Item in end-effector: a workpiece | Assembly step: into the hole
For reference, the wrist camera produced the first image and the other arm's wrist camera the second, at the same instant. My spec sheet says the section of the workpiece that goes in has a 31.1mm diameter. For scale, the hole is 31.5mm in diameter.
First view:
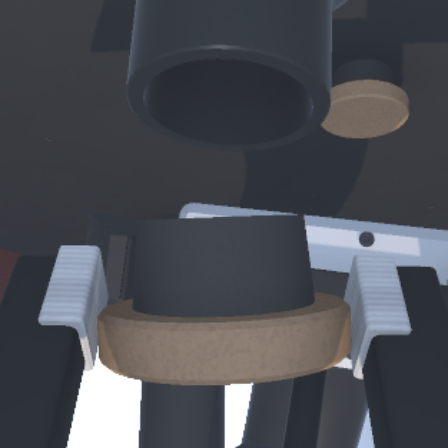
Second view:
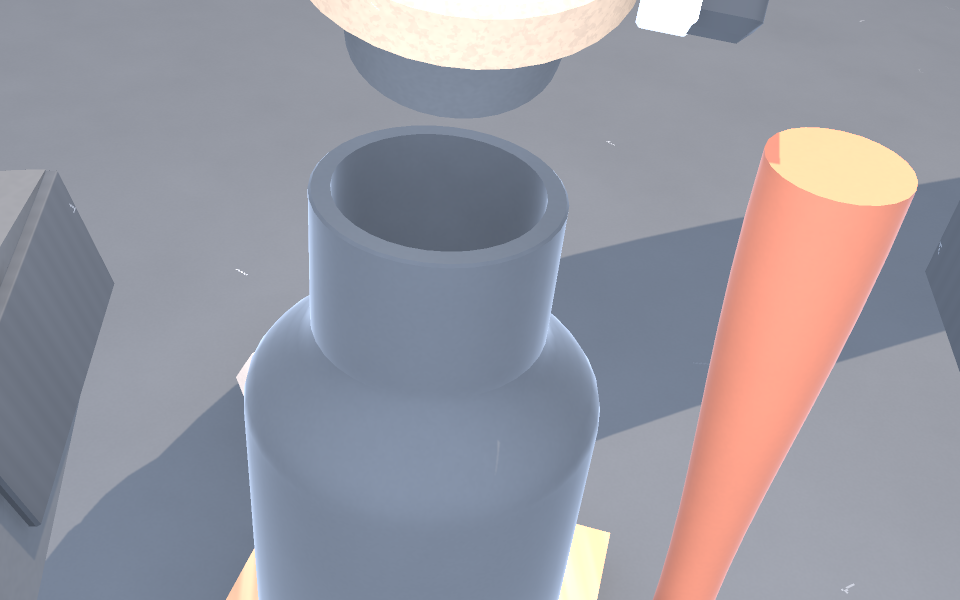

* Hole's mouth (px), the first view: (228, 107)
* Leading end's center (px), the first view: (220, 217)
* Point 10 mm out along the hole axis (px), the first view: (224, 156)
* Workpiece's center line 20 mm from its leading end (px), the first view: (224, 331)
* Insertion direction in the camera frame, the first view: [0.06, -0.96, 0.26]
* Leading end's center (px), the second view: (454, 36)
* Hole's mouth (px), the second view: (439, 187)
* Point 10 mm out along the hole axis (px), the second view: (444, 126)
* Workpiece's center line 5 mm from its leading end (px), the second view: (457, 7)
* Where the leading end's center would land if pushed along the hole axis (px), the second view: (442, 181)
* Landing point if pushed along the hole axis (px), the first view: (227, 102)

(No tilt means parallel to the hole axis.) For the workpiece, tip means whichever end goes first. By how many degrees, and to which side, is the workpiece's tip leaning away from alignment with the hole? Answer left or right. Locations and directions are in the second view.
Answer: 1.7 degrees, left

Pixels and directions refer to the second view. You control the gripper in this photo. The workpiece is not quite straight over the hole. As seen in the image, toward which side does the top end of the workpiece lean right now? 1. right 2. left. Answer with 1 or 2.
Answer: 1

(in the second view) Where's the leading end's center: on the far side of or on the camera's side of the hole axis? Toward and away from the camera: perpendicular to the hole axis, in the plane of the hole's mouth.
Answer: Far side

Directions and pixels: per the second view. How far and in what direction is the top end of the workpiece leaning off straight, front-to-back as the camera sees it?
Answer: 19.6° toward the camera

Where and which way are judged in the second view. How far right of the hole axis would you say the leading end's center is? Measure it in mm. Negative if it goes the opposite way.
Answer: +0.3

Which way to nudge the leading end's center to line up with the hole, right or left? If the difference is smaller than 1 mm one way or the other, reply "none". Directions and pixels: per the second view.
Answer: none

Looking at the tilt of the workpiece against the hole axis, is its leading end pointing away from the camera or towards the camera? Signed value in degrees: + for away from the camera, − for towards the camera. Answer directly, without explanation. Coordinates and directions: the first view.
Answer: -18.8

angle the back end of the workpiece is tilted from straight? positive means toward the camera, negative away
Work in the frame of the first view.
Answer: -18.8°

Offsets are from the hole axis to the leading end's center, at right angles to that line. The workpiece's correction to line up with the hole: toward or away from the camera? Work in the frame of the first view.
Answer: Away

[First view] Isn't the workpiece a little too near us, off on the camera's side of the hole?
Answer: Yes
